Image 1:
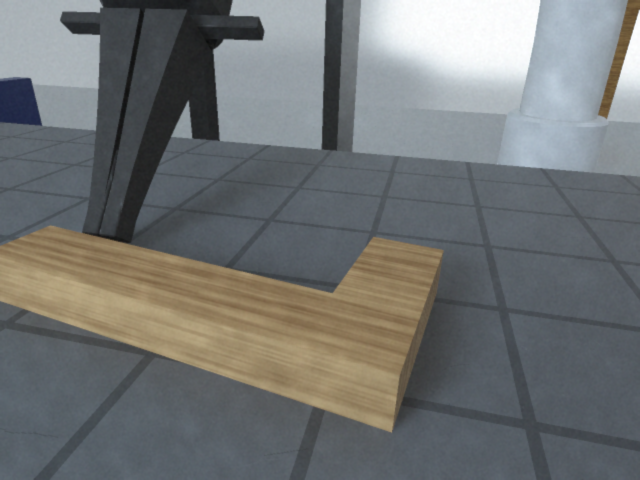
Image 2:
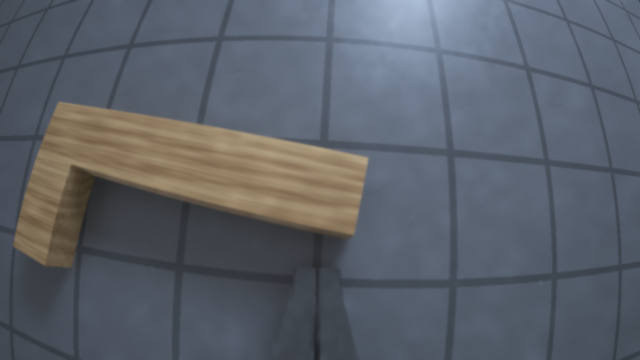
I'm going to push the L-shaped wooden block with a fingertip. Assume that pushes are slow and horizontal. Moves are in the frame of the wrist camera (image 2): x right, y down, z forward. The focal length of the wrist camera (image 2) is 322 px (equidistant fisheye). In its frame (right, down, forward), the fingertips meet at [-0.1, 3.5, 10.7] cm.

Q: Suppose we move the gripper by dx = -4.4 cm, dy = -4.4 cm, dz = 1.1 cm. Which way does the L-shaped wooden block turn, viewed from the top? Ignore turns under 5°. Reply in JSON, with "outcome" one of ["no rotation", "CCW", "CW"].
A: {"outcome": "CCW"}

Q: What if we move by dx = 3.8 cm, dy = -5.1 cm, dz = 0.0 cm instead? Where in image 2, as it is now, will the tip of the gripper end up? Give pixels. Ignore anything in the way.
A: [427, 134]

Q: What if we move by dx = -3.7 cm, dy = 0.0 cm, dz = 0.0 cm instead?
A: [212, 277]
